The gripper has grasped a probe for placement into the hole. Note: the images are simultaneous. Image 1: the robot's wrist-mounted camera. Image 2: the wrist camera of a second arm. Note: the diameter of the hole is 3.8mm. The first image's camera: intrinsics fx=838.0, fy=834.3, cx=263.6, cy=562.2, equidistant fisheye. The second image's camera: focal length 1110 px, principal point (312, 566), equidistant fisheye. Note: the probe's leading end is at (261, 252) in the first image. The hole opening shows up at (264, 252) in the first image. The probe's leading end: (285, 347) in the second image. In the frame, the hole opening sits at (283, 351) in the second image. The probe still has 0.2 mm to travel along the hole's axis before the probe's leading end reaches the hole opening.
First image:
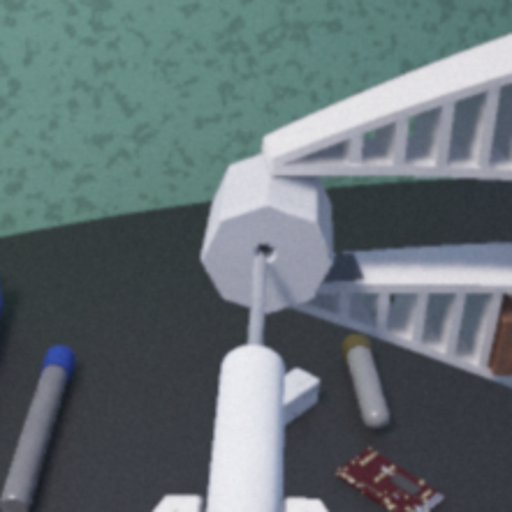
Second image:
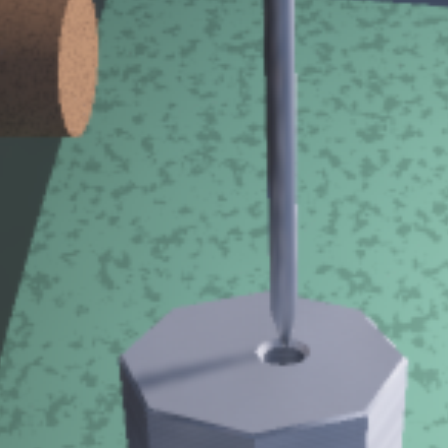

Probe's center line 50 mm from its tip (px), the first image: (250, 417)
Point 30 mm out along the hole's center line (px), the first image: (256, 338)
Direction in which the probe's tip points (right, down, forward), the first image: [0.03, -0.79, 0.62]
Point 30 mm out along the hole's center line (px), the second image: (282, 31)
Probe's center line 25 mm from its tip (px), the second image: (280, 87)
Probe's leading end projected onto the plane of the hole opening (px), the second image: (285, 348)
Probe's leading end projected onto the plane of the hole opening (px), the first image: (261, 252)
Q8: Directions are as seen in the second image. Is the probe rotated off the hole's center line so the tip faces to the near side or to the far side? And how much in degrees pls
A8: Far side, 1 deg
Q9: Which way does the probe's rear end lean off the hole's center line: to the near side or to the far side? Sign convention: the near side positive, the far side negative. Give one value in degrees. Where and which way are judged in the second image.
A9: +1
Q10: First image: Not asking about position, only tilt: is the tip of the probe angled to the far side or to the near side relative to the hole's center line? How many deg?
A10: Near side, 1 deg
